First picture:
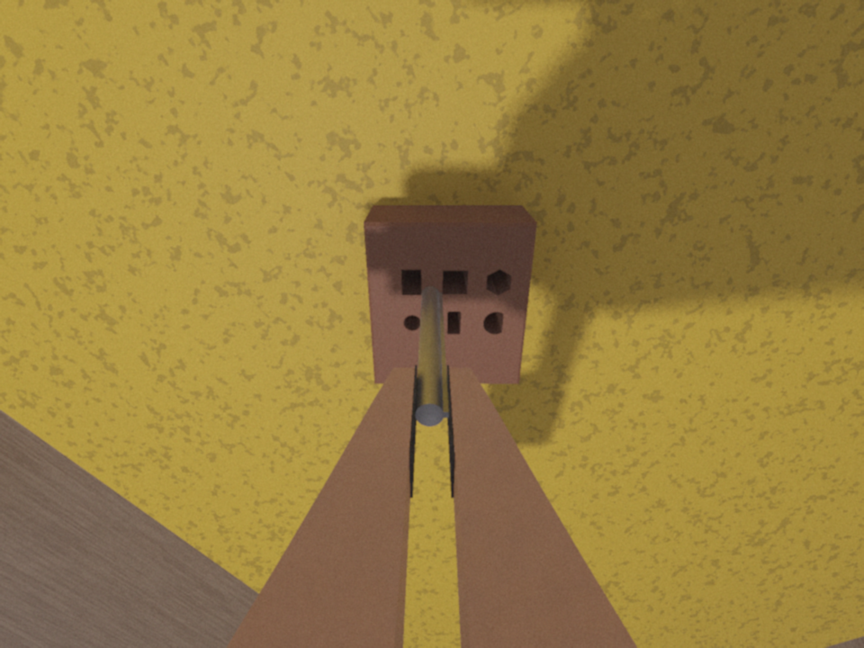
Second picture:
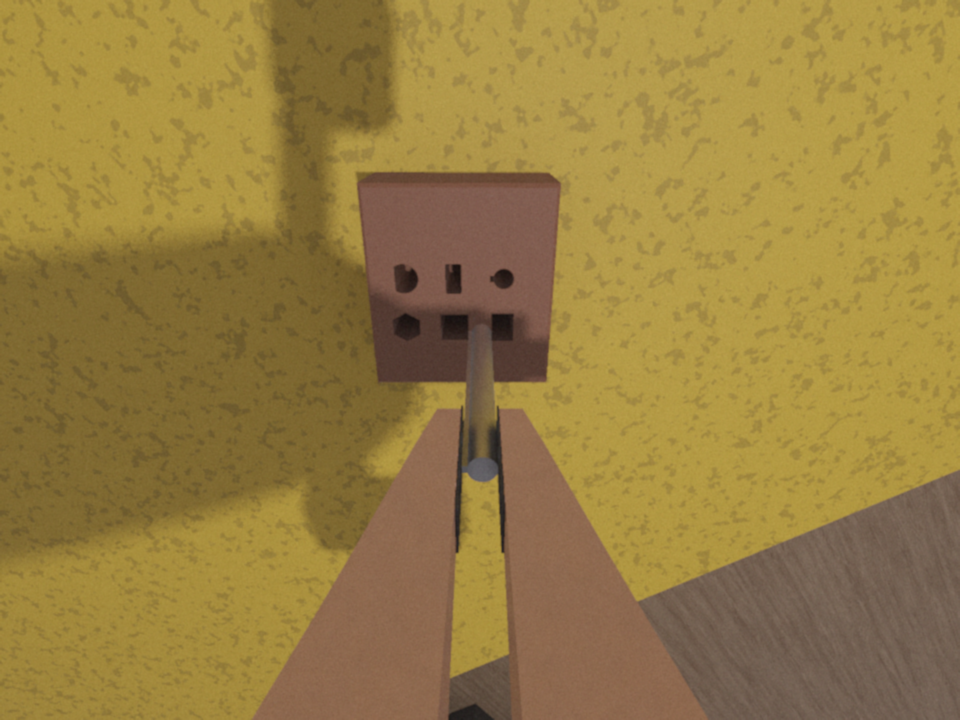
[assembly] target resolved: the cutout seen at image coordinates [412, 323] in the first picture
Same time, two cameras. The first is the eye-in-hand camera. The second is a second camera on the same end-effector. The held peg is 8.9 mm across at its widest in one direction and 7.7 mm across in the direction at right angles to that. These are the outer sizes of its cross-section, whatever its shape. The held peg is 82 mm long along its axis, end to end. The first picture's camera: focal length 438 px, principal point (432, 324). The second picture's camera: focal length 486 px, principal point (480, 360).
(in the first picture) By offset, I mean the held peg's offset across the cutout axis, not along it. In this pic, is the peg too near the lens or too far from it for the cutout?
Too near
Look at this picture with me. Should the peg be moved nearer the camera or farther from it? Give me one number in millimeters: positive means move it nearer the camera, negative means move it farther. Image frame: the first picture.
-19 mm
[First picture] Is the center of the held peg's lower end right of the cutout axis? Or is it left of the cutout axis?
right
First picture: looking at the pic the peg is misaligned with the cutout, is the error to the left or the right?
to the right
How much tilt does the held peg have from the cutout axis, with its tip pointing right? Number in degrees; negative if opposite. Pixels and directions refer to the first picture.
0
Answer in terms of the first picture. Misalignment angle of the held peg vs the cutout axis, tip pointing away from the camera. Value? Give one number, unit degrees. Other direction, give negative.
0
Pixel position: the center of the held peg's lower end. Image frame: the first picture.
(430, 294)
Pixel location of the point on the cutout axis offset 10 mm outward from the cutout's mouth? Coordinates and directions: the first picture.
(411, 333)
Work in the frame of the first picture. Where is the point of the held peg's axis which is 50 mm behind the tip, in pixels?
(430, 353)
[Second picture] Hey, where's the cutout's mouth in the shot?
(503, 279)
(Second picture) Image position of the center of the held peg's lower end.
(481, 333)
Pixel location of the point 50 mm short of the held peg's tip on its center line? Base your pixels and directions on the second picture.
(482, 400)
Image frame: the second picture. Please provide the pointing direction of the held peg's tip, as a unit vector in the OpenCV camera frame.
[0.00, -0.46, 0.89]
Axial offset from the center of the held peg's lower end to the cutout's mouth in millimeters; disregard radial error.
10 mm
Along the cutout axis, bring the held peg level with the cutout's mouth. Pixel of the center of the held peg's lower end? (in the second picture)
(481, 323)
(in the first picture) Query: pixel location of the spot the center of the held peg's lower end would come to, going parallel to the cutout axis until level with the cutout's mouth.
(430, 286)
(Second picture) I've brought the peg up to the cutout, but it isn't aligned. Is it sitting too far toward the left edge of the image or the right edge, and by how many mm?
The left edge, 10 mm
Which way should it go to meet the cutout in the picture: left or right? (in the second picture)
Right
